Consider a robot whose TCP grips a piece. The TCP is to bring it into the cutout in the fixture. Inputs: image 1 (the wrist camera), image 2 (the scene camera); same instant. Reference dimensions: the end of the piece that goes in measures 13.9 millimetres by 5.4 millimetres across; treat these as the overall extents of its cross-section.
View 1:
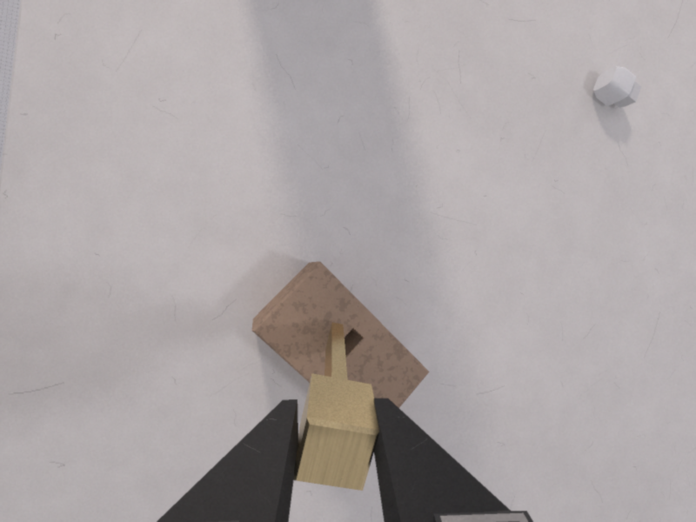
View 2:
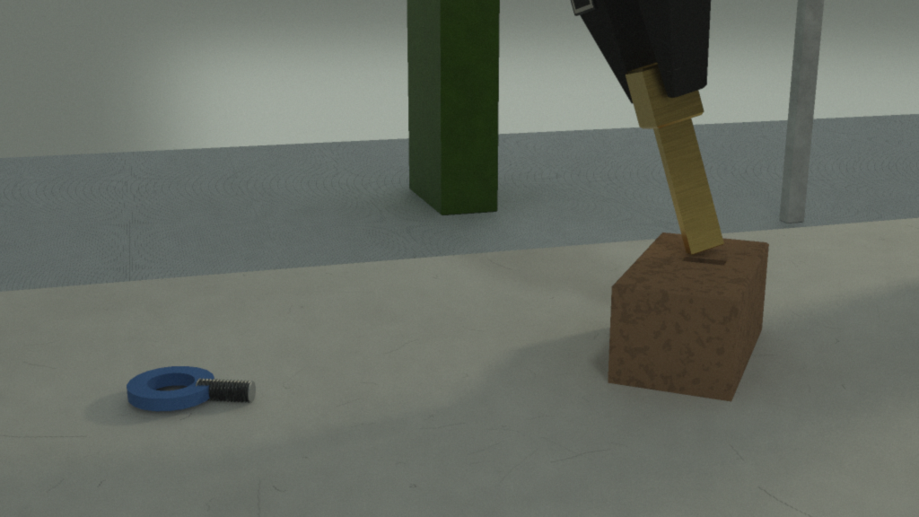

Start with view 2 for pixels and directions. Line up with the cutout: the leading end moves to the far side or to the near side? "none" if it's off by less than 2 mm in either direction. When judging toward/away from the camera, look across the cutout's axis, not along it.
near side

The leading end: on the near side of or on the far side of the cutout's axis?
far side

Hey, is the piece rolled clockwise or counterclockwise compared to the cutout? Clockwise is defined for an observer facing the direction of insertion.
counterclockwise

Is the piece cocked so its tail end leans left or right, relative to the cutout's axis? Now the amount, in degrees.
17.6° left

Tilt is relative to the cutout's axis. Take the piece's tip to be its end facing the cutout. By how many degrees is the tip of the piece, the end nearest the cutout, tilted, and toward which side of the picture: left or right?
17.6° to the right

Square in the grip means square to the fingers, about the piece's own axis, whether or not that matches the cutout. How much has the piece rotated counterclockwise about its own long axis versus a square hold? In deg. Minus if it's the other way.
-12.3

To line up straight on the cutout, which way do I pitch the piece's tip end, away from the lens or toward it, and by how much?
Away from the lens, 2.2°

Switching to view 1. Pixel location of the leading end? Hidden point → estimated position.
(334, 336)

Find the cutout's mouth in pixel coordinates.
(347, 345)

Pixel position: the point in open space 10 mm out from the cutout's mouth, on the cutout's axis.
(352, 350)

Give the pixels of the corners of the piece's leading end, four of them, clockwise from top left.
(332, 322), (342, 324), (336, 349), (326, 347)

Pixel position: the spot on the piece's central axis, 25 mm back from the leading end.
(334, 362)

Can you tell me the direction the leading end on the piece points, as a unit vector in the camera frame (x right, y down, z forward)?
[-0.05, -0.23, 0.97]

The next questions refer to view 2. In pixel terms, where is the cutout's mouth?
(704, 260)

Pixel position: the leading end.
(705, 249)

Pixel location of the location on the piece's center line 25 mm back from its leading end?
(689, 188)

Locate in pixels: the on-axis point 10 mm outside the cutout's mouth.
(706, 235)

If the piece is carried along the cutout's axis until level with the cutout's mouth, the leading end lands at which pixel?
(705, 254)

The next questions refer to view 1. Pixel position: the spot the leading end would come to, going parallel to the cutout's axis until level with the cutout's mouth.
(333, 335)

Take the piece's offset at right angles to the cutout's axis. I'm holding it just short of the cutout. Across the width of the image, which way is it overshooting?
To the left.

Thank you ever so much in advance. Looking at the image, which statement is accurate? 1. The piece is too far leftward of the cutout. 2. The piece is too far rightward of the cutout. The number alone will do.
1
